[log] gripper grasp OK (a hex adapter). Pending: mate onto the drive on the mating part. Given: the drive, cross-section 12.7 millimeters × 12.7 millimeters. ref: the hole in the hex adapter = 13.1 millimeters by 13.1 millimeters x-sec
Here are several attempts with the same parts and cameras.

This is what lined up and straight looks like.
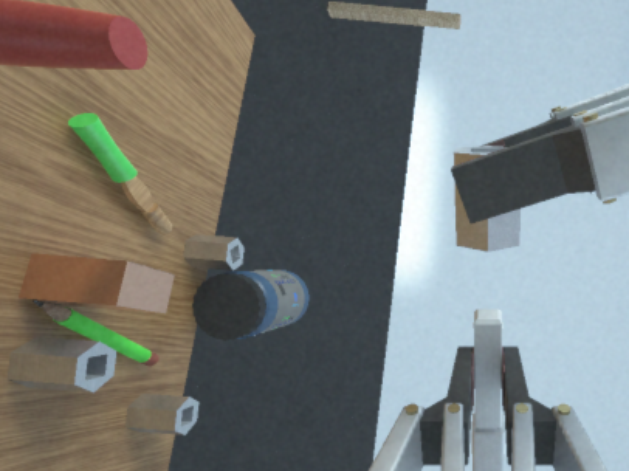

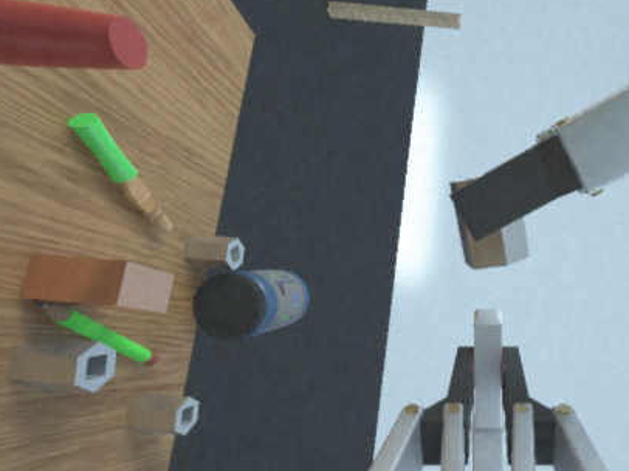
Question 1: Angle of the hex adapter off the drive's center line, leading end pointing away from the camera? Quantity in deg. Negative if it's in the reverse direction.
-8.3
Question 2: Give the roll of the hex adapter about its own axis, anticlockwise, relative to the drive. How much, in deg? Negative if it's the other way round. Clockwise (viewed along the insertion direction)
+17.0
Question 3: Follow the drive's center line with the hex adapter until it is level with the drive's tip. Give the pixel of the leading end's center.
(496, 308)
